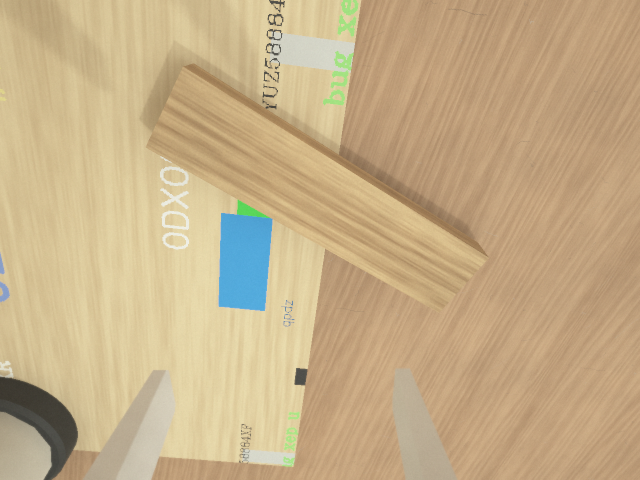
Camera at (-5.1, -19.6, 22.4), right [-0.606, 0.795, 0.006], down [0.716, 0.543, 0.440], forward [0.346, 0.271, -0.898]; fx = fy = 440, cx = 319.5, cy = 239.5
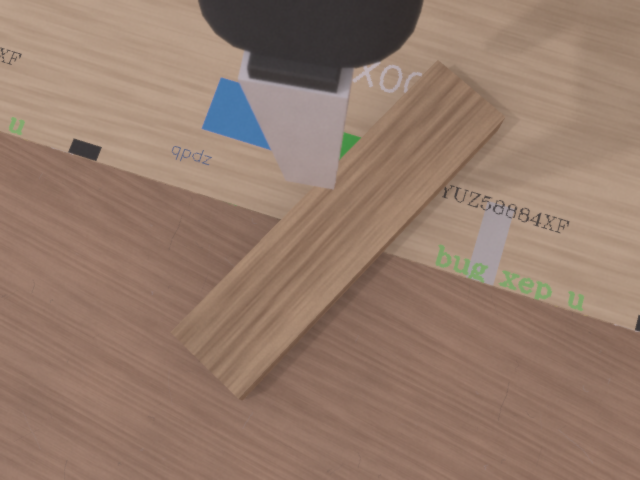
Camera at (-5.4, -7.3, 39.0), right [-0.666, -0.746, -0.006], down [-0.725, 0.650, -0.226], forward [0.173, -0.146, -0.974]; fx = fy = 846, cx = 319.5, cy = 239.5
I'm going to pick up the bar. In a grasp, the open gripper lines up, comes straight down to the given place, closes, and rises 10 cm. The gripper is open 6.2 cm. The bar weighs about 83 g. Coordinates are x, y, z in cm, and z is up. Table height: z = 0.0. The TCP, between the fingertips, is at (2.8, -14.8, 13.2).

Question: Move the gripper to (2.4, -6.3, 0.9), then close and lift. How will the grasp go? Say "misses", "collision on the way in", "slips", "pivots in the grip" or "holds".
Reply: slips
